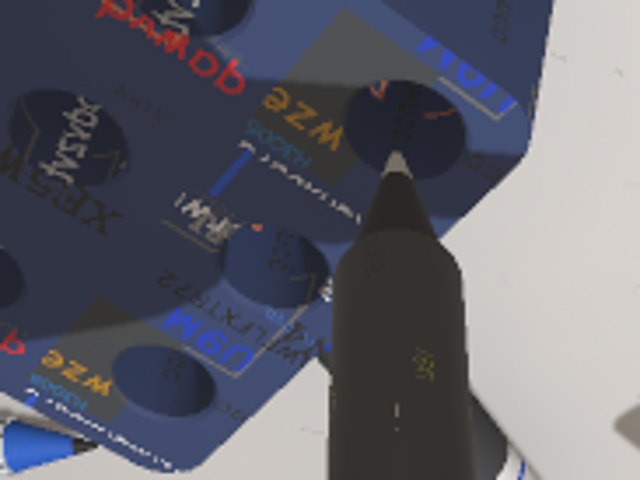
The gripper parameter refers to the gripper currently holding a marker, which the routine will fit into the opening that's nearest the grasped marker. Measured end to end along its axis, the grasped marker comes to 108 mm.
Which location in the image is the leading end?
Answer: [396, 157]
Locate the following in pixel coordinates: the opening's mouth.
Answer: [403, 135]
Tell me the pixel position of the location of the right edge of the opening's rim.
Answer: [463, 151]
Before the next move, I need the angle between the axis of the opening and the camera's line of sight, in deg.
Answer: 39.7°
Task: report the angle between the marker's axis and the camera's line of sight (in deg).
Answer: 29.2°
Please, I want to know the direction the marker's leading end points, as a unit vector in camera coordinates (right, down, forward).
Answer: [-0.07, -0.68, 0.73]
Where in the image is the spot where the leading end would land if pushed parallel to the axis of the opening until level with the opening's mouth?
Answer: [404, 122]
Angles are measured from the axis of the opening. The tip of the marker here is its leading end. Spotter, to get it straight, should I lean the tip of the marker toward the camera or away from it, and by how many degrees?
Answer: Toward the camera, 12.0°
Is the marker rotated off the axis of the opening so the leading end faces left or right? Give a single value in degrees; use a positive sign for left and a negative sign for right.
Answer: 7.1
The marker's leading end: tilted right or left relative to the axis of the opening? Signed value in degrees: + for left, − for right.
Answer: 7.1
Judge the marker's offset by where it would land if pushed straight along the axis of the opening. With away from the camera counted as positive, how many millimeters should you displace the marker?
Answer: 2.1 mm
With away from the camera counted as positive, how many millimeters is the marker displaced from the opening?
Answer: -2.1 mm
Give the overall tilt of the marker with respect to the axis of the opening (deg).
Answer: 13.9°
